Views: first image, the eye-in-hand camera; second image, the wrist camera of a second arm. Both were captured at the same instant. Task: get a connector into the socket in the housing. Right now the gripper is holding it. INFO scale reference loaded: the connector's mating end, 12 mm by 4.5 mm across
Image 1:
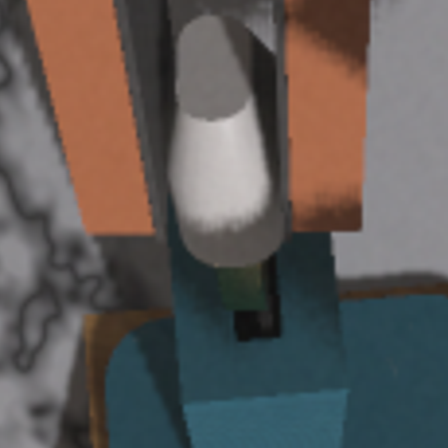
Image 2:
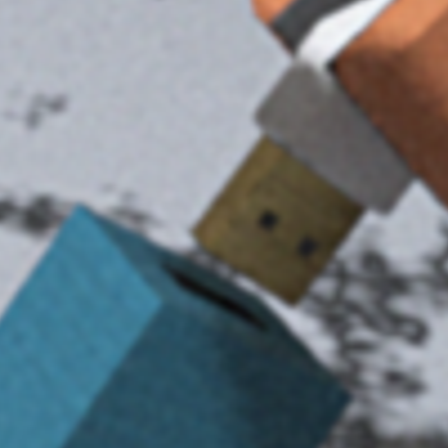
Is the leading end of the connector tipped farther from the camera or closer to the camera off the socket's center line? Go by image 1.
closer
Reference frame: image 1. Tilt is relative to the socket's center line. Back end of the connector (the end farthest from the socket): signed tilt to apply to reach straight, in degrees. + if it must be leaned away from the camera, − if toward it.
-5°
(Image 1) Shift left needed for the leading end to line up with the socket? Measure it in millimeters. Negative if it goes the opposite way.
-0.7
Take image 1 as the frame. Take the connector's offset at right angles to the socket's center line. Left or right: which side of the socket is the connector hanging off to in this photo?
left
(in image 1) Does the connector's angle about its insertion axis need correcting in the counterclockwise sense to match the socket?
Yes.
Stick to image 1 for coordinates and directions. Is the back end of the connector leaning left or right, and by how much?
Left, 3°
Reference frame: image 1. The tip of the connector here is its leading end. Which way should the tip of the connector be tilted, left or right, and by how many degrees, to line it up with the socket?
Left, 3 degrees
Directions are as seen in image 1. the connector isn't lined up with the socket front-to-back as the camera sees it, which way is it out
back, away from the camera
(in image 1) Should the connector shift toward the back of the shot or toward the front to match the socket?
Toward the front
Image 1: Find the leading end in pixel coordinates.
x=246, y=260
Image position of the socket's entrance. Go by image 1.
x=254, y=284
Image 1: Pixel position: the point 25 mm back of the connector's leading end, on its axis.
x=220, y=103
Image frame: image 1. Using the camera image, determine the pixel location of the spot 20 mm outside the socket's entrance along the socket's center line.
x=248, y=186
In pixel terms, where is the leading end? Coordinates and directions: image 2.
x=240, y=272
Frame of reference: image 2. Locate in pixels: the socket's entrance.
x=215, y=298
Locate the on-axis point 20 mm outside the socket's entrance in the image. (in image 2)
x=337, y=124
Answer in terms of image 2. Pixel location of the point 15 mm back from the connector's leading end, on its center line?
x=336, y=144
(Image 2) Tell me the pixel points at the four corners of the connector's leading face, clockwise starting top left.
x=186, y=232, x=273, y=292, x=295, y=312, x=206, y=252
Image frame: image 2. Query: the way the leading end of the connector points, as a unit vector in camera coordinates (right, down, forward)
[-0.60, 0.80, 0.00]
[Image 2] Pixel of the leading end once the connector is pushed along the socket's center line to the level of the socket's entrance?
x=221, y=299
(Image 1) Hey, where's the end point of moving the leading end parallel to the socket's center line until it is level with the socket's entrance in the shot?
x=247, y=273
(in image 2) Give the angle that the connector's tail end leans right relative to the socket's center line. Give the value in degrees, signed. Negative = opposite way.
+2
